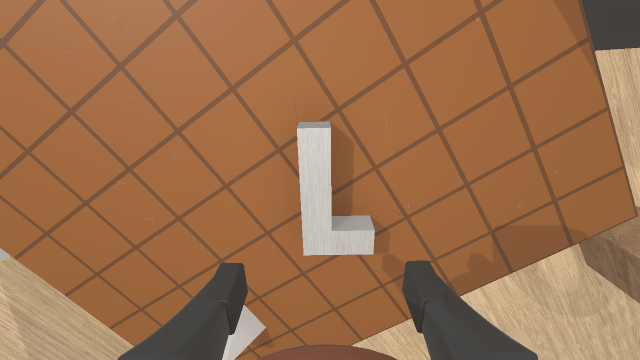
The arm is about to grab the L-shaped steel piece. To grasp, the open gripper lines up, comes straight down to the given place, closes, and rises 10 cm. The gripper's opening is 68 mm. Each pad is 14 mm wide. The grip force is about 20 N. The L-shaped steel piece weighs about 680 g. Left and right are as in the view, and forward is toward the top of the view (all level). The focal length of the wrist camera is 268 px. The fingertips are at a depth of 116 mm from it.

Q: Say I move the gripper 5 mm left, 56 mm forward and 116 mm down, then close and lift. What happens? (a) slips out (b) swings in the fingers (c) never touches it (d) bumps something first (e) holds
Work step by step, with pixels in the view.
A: Open fingertips: (271, 109) and (361, 107)
Their height above the table: 7 mm
Way in: clear.
Between the pads: nothing. They close 4 mm to the side of it.
Answer: c
